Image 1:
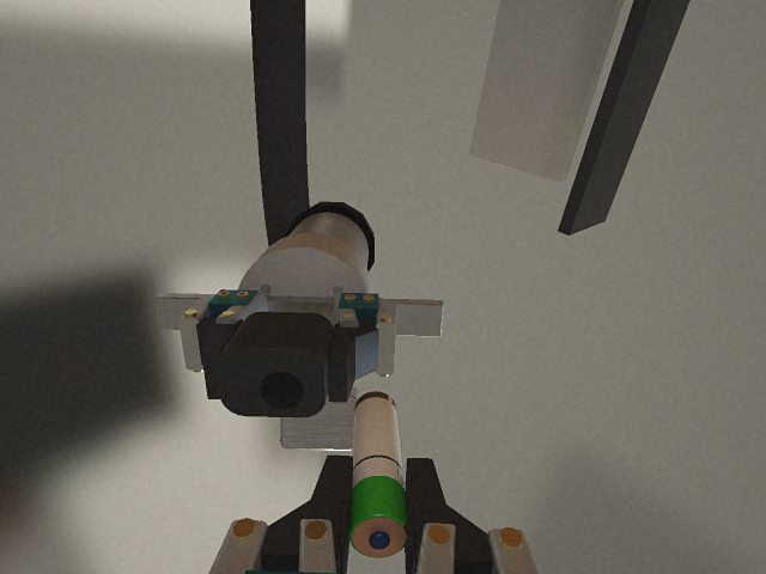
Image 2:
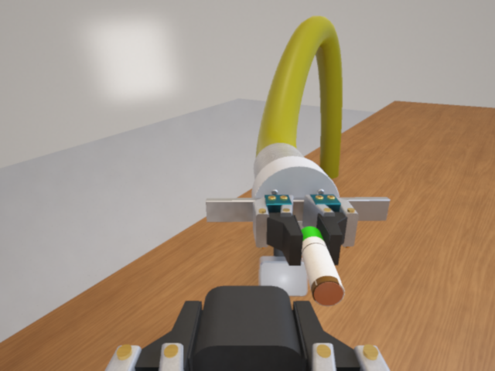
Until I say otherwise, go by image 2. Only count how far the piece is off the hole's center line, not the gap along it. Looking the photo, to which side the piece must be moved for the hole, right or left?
Left

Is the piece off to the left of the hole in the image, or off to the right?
It's off to the right.

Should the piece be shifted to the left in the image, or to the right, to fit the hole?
It should be shifted to the left.

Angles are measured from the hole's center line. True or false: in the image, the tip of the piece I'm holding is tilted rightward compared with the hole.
False
